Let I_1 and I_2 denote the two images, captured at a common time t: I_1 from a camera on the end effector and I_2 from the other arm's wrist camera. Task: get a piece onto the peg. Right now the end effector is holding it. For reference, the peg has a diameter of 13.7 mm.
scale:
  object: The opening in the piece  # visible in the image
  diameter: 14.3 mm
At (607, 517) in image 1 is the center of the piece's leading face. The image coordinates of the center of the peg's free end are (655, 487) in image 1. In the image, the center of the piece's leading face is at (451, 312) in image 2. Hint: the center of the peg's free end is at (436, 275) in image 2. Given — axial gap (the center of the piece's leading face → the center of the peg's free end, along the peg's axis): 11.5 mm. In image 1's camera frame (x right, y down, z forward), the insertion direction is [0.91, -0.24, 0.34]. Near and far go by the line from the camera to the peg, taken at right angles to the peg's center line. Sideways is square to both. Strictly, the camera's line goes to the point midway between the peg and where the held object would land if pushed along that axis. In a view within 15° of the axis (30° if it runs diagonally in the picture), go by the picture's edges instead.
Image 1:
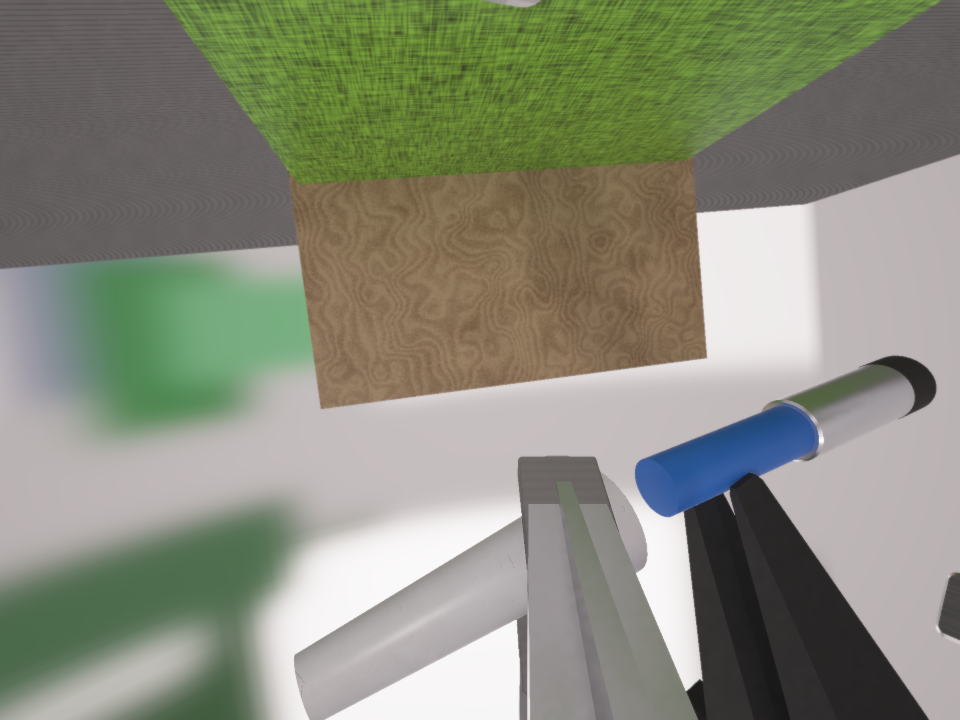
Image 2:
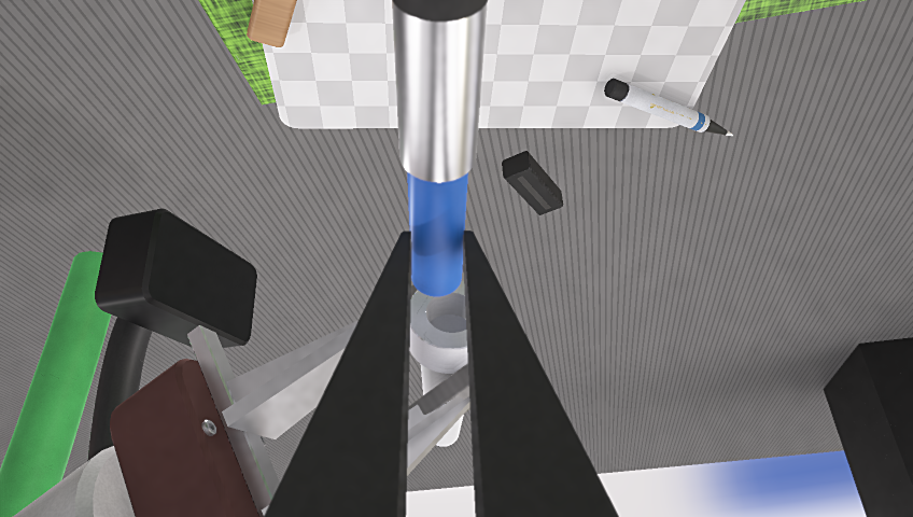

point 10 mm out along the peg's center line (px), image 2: (436, 296)
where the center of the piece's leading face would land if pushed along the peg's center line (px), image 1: (646, 500)
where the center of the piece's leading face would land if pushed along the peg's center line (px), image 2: (452, 288)
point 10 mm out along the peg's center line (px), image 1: (620, 502)
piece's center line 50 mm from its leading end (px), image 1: (403, 632)

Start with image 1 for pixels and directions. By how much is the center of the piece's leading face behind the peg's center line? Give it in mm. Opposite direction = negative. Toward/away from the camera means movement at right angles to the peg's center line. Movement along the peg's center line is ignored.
6

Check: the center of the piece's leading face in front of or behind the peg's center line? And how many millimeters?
behind, 6 mm

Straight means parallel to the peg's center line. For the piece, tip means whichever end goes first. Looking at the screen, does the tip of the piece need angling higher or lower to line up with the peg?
Lower

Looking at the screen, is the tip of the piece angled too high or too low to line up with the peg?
Too high

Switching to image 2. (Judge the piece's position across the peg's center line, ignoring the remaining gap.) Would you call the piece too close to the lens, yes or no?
Yes

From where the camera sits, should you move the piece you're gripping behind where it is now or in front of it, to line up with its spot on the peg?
Behind
